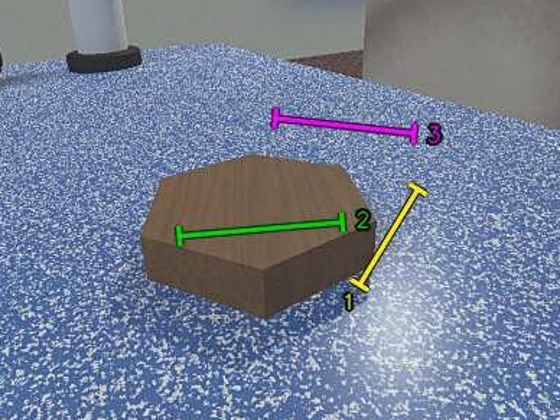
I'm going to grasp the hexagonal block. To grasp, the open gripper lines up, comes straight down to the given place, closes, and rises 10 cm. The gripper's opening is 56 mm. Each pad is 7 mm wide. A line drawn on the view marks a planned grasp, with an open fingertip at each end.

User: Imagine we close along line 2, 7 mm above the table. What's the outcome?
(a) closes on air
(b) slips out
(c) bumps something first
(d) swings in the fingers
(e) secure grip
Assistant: c
